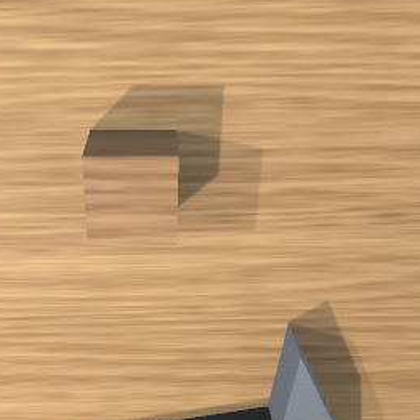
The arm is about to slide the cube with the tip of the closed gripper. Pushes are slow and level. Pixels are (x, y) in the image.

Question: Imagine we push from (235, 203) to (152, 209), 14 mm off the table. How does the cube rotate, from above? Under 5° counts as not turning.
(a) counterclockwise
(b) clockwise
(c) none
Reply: b
